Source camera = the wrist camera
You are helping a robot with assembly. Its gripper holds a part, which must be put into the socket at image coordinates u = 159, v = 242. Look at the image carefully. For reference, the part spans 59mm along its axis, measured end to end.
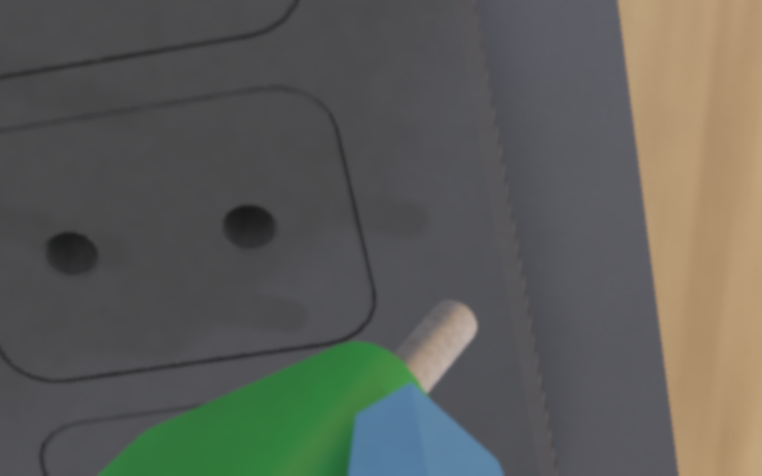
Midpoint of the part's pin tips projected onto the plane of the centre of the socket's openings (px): [380, 271]
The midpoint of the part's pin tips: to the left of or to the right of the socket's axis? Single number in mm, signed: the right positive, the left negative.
23.0
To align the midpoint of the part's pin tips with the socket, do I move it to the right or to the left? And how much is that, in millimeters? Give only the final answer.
23.0 mm left
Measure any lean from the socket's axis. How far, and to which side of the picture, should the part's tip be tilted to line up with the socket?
28° to the left
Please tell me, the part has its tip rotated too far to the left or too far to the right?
Too far to the right.
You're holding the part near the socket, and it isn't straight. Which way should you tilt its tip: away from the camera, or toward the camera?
toward
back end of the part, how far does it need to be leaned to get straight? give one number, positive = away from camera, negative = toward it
+7°
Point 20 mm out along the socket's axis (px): [138, 376]
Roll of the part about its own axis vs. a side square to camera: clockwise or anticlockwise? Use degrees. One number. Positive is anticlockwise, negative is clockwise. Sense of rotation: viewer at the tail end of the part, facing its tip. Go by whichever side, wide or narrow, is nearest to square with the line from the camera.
-19
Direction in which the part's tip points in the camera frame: [0.49, -0.30, 0.82]
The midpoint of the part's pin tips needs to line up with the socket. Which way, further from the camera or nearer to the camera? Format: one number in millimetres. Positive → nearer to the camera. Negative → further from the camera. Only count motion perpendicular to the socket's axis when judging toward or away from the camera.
2.0
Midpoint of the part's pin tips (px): [383, 350]
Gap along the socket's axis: 12.2 mm
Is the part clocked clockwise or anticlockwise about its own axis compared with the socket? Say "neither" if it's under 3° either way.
Anticlockwise
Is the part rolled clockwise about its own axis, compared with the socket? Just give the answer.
No
